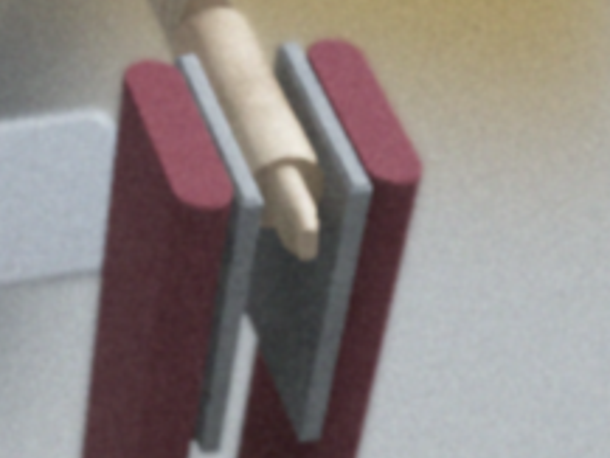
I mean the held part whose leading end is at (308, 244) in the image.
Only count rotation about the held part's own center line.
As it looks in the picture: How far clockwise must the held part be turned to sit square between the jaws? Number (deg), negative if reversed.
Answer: +9
